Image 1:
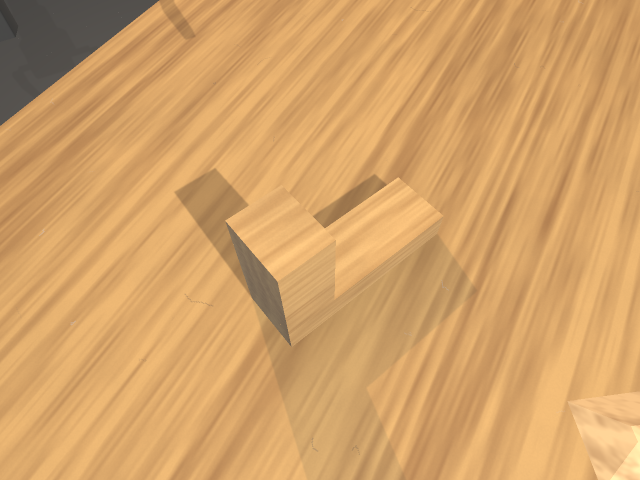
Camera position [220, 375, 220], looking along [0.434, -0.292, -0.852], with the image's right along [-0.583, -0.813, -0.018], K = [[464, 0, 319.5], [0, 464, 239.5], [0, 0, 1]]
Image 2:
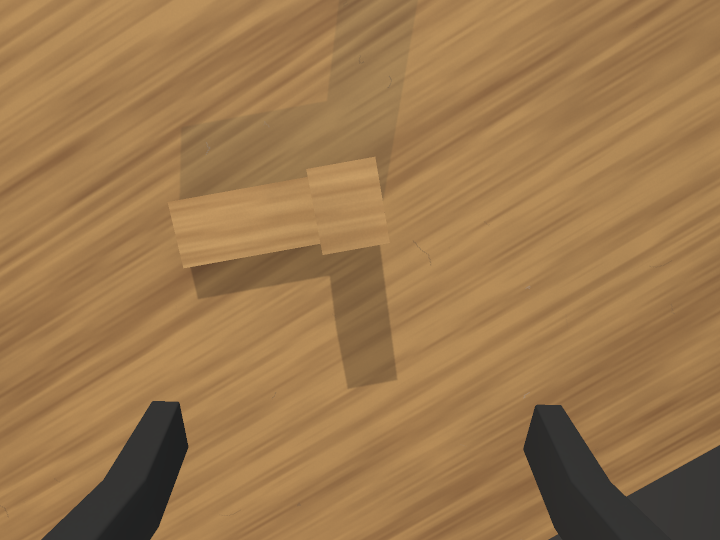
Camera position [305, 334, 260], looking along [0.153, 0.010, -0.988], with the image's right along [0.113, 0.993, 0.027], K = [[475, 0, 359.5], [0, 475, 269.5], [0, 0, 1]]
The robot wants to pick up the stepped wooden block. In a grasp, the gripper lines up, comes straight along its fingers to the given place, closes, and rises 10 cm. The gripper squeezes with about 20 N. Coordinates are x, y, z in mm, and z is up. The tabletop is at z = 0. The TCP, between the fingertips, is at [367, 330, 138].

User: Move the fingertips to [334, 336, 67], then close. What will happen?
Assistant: A finger catches its edge, and pushes it aside.

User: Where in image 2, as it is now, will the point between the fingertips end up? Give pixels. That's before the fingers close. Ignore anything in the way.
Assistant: [359, 268]

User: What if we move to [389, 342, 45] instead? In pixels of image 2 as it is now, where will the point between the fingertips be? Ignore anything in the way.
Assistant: [385, 373]

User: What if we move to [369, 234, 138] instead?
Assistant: [13, 474]

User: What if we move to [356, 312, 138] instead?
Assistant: [287, 397]

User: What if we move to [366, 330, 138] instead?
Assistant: [357, 423]

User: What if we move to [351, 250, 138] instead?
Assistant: [58, 404]

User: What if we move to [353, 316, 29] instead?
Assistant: [322, 298]

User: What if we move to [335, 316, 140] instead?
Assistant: [291, 323]

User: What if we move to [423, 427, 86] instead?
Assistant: [609, 466]
